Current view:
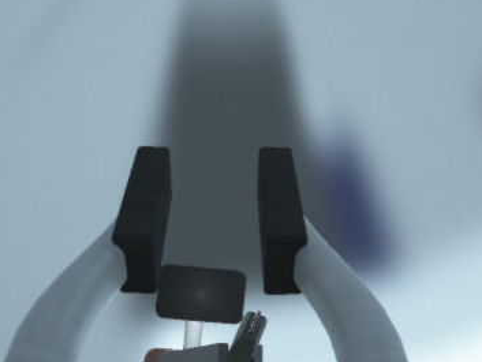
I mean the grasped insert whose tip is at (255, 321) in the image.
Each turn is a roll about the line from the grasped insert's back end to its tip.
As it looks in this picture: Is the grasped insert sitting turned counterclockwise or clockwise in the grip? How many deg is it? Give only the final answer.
21° clockwise
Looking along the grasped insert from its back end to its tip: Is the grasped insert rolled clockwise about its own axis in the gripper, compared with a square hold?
No
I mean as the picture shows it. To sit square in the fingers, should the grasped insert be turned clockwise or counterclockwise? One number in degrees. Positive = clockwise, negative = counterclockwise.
-21
